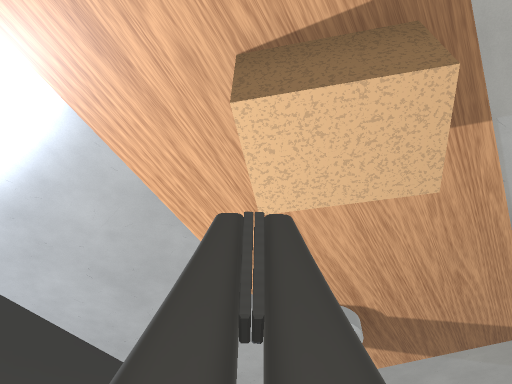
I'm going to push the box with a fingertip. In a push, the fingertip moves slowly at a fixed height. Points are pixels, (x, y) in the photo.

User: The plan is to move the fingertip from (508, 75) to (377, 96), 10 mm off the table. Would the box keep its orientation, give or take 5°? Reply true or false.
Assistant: true
